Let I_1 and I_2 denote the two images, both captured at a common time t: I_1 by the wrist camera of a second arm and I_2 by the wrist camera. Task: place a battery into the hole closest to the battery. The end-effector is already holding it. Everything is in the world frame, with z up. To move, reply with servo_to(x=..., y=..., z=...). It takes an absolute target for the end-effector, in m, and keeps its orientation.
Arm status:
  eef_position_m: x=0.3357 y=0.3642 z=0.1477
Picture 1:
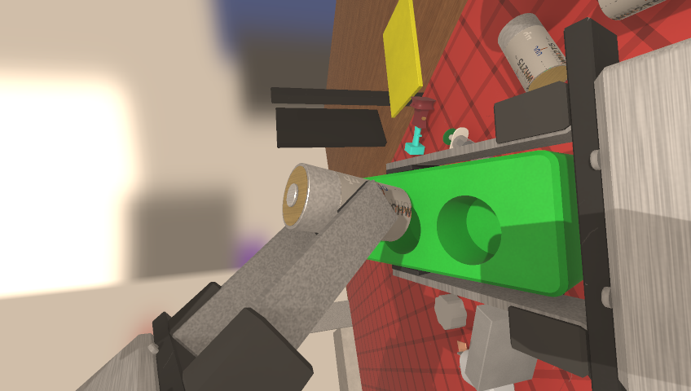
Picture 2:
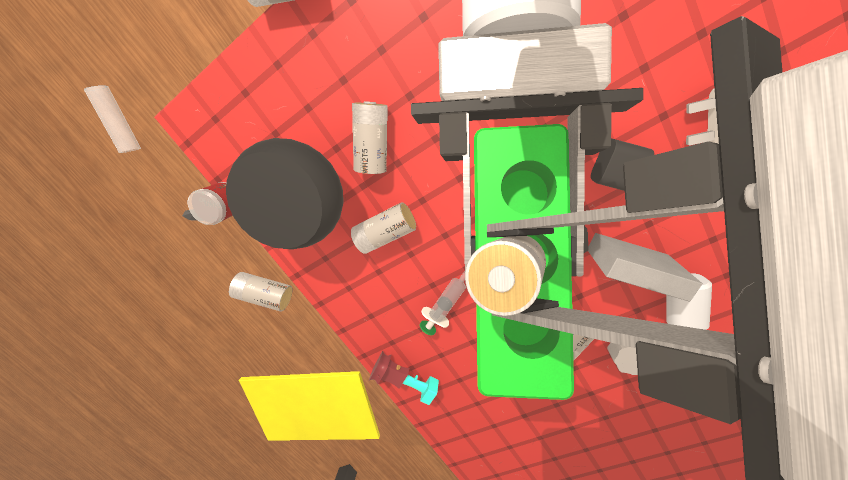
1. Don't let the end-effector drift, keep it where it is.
servo_to(x=0.3357, y=0.3642, z=0.1477)
